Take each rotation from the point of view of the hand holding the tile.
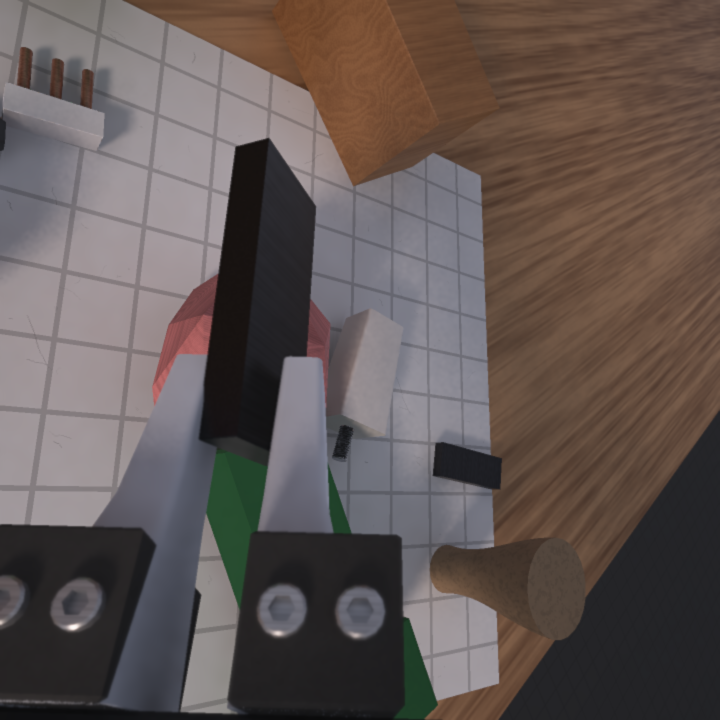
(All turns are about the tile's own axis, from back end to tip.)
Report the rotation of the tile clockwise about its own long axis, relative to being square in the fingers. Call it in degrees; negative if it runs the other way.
-20
